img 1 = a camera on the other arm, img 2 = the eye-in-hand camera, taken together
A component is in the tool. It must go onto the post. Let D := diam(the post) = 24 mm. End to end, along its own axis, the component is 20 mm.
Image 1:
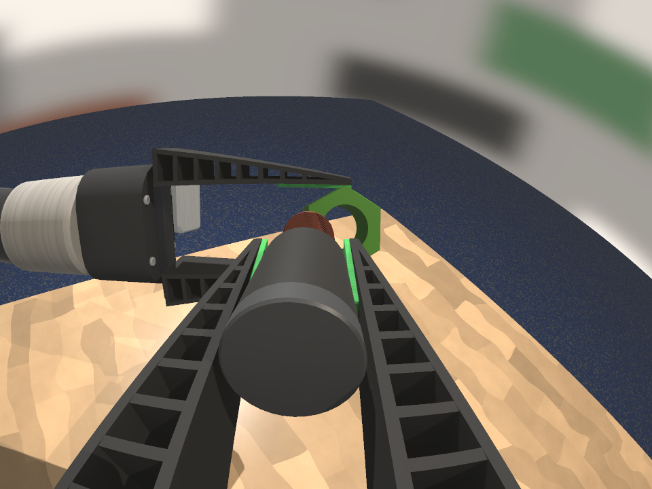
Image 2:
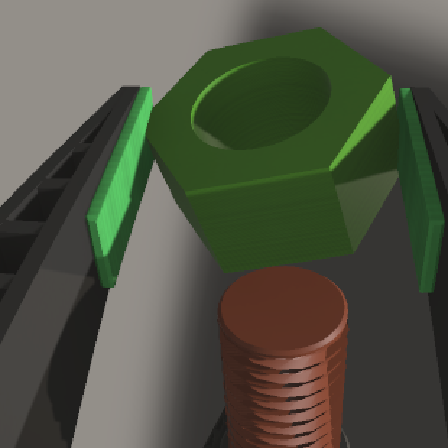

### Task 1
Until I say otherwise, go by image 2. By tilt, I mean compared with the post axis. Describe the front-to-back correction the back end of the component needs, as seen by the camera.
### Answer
Leaning away from the camera
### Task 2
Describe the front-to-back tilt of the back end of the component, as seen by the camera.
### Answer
Leaning toward the camera
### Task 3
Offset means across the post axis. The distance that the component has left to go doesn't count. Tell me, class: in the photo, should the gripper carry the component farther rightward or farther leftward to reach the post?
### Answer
It should carry it farther leftward.
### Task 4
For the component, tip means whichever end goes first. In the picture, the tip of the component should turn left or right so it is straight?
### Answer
left
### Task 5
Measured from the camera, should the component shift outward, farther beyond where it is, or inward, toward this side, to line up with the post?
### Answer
Inward
